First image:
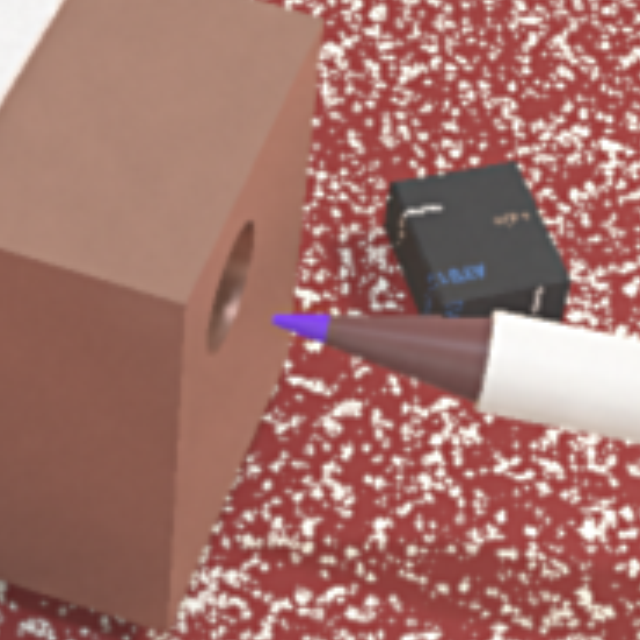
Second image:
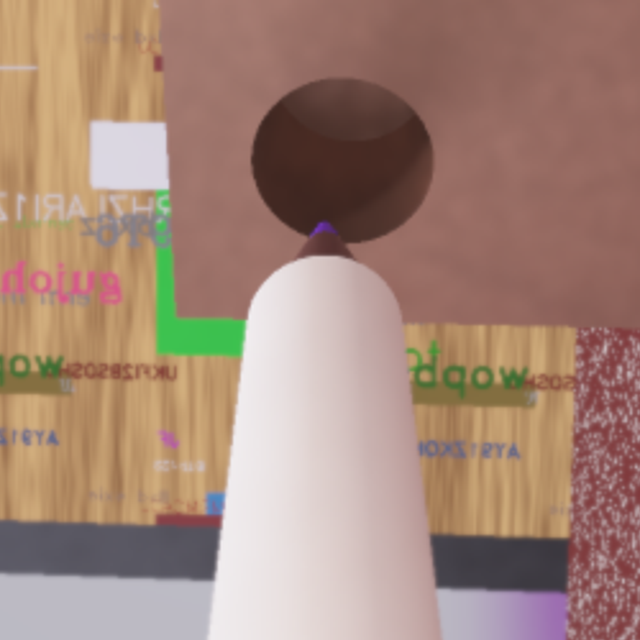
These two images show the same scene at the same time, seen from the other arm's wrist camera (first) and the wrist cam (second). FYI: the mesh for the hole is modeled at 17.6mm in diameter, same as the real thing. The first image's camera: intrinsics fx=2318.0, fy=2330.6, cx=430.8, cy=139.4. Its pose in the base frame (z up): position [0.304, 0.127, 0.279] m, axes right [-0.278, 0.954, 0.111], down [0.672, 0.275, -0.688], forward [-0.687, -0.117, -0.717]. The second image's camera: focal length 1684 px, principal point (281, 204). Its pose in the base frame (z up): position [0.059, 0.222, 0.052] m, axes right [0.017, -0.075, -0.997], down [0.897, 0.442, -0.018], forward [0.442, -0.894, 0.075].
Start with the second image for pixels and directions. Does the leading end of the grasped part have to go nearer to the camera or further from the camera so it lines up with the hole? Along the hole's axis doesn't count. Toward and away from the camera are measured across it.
Nearer

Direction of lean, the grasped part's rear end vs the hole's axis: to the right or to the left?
Right

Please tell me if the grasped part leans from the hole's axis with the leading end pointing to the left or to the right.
Left

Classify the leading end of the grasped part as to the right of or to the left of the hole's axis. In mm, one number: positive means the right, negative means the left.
-1

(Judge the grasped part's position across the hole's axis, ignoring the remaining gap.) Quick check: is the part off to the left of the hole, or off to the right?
It's off to the left.

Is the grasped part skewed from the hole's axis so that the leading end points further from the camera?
Yes
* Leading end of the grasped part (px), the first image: (273, 319)
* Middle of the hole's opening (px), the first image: (230, 289)
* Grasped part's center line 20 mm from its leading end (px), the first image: (434, 351)
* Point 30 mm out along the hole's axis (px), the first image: (463, 358)
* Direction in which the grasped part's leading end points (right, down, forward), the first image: [-0.98, -0.20, -0.04]
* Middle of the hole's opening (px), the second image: (342, 162)
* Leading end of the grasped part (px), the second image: (324, 228)
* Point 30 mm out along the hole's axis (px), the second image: (326, 319)
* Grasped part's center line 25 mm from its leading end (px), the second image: (324, 323)
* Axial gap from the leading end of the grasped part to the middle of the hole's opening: 7 mm
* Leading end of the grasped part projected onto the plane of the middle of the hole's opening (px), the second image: (328, 196)
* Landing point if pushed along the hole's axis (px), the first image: (221, 303)

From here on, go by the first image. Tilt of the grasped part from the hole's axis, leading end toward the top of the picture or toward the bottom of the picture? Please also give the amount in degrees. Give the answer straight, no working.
5 degrees down

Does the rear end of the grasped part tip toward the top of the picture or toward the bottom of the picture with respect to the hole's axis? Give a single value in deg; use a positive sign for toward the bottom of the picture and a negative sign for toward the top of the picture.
-5
